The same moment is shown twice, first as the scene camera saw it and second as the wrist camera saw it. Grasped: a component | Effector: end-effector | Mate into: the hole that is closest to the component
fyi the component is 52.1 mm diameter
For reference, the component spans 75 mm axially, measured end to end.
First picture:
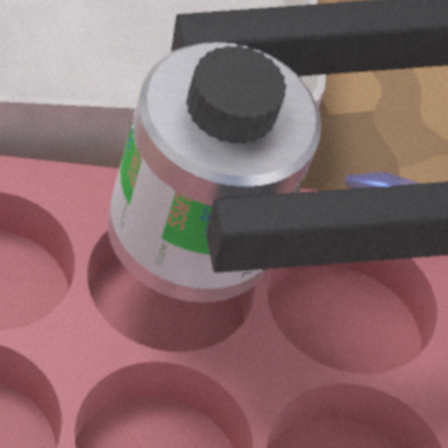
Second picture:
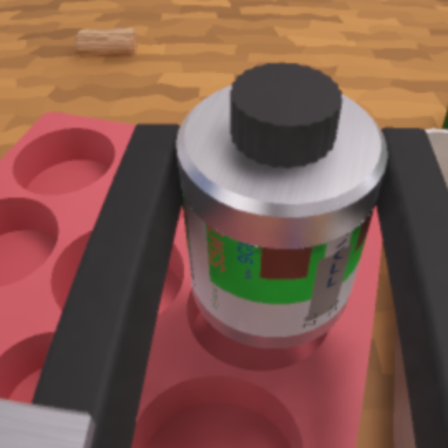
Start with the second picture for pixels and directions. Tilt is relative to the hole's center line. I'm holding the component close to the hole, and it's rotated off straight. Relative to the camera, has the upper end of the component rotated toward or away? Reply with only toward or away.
toward
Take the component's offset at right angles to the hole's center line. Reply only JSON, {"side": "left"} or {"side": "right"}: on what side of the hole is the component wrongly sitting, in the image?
{"side": "right"}
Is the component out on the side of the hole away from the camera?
No
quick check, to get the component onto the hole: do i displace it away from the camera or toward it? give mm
away from the camera, 4 mm
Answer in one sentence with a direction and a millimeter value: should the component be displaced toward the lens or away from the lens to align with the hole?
It should be displaced 4 mm away from the lens.
